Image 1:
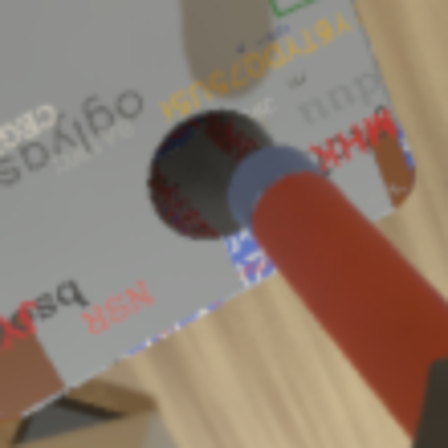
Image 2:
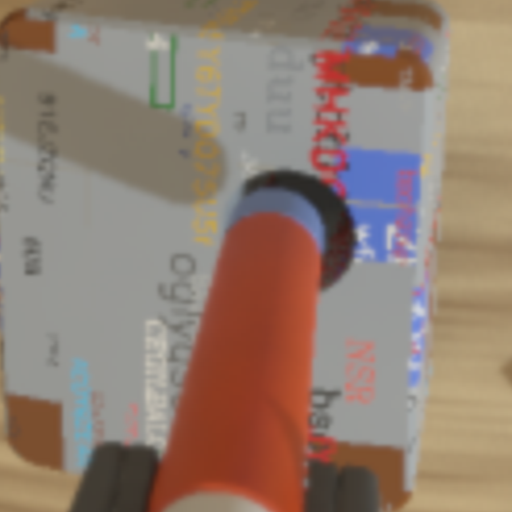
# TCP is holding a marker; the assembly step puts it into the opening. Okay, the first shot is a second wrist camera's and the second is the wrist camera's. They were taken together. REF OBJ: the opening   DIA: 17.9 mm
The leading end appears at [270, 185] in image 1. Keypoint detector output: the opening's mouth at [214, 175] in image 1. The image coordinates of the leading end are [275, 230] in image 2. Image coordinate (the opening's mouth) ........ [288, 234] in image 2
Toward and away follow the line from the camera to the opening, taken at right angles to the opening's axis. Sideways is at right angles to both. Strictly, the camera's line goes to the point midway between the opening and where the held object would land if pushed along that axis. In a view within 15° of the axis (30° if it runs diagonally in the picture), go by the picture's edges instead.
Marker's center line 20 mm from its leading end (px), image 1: [333, 258]
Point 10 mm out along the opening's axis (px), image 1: [237, 199]
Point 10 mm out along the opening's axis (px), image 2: [274, 261]
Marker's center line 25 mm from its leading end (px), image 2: [259, 315]
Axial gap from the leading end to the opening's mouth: 1.05 cm
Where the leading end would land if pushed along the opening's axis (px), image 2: [289, 203]
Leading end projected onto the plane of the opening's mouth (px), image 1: [244, 160]
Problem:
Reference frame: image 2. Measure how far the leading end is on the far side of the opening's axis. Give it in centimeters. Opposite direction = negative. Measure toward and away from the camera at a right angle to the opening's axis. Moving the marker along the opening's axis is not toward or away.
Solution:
-0.40
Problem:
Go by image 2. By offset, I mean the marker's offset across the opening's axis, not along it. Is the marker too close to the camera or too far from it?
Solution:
Too close
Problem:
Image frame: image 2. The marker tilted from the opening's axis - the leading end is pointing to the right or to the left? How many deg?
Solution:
6.4 degrees left
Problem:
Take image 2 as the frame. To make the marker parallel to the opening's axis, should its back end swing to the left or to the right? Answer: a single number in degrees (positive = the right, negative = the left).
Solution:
-6.4
